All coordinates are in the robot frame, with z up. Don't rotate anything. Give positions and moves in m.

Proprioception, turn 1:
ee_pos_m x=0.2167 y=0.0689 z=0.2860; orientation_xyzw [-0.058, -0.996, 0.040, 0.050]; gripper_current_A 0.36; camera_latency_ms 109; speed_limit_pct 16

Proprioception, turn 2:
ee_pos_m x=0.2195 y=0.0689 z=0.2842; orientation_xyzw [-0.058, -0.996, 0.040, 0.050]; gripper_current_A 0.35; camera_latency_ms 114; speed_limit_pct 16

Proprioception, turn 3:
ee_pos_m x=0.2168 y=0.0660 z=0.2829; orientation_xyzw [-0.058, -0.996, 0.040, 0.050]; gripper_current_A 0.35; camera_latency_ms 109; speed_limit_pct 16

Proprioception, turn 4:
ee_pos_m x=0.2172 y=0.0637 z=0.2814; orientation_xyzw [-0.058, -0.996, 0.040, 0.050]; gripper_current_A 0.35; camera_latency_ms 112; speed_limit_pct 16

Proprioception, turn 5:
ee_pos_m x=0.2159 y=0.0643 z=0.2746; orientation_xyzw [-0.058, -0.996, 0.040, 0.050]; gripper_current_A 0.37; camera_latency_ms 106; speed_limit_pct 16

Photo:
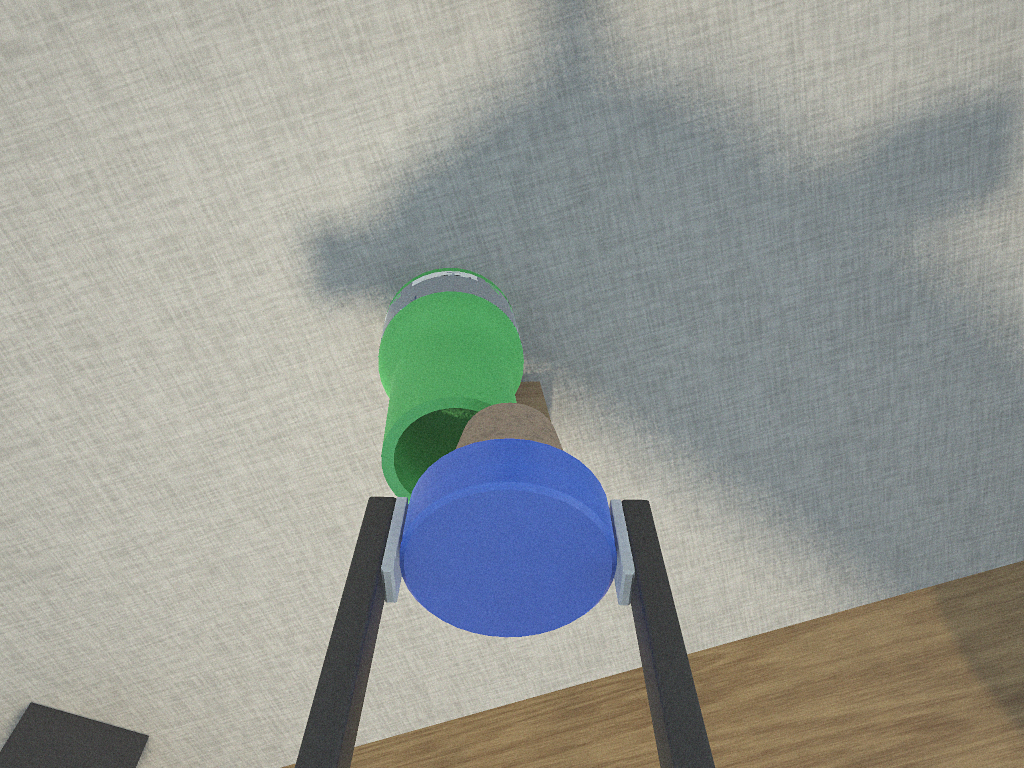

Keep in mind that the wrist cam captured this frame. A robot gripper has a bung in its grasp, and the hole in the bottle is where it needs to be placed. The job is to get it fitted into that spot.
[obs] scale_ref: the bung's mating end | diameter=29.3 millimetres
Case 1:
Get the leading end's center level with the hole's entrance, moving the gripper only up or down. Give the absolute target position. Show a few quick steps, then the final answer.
Now at x=0.2159 y=0.0643 z=0.2746
Move by x=0.0000 y=0.0000 z=-0.0051
x: 0.2159 + 0.0000 = 0.2159
y: 0.0643 + 0.0000 = 0.0643
z: 0.2746 - 0.0051 = 0.2695
So: x=0.2159 y=0.0643 z=0.2695

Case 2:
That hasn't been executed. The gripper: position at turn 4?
x=0.2172 y=0.0637 z=0.2814
